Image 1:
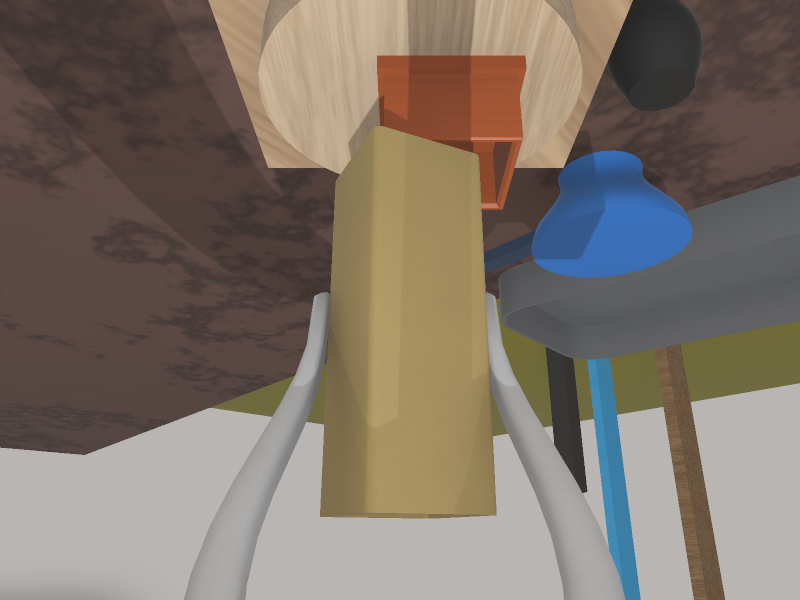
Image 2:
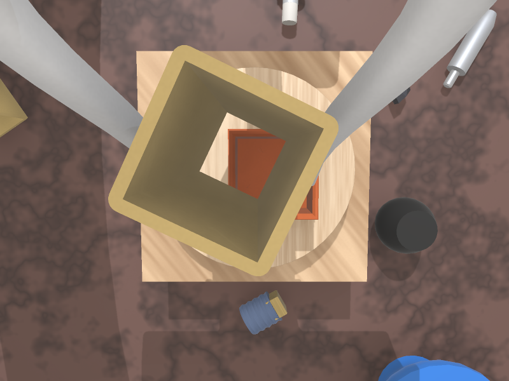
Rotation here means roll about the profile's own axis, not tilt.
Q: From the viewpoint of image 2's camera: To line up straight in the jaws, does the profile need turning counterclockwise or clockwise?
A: Counterclockwise
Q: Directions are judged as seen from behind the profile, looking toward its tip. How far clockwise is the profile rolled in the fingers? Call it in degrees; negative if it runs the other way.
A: 26
